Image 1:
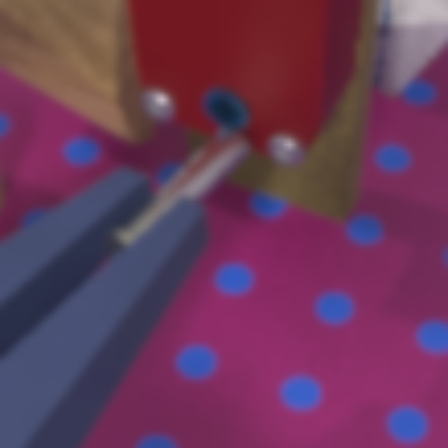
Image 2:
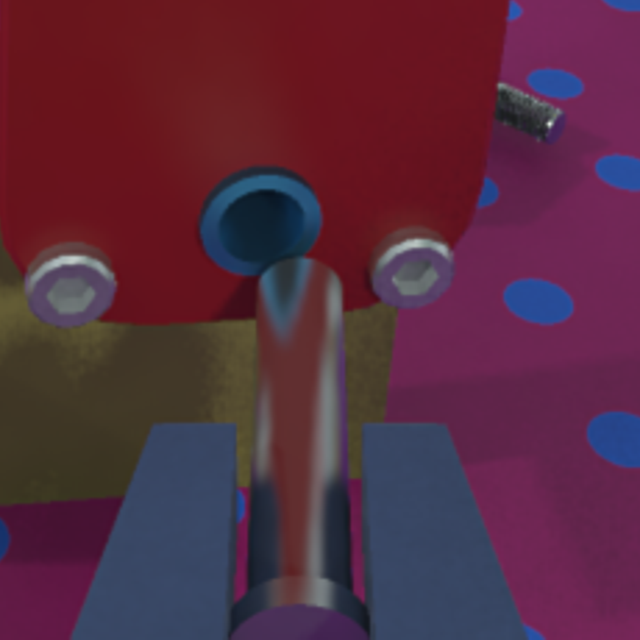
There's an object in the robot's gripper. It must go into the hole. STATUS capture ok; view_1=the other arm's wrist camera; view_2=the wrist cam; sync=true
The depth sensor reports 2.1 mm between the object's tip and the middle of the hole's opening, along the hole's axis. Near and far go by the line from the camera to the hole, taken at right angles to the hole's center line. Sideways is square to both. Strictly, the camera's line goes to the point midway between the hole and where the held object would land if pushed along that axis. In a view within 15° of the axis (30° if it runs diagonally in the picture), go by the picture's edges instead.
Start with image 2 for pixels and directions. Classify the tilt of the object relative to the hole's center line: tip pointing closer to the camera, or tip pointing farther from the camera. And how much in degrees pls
4 degrees farther

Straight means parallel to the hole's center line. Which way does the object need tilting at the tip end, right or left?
Left

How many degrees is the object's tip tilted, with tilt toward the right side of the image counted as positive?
10°

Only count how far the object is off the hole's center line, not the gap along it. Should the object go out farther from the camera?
No

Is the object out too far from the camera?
Yes
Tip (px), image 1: (235, 141)
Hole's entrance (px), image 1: (225, 111)
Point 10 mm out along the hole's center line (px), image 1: (201, 148)
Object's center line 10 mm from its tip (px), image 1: (202, 174)
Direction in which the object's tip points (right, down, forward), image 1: [0.56, -0.69, 0.46]
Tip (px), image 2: (299, 293)
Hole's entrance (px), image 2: (261, 226)
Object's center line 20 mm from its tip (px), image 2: (299, 489)
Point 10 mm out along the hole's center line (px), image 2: (284, 313)
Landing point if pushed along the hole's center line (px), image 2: (294, 275)
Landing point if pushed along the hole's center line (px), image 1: (240, 134)

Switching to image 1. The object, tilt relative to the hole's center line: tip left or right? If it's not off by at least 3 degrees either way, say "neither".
Right

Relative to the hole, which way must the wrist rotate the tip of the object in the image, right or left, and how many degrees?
Left, 10 degrees
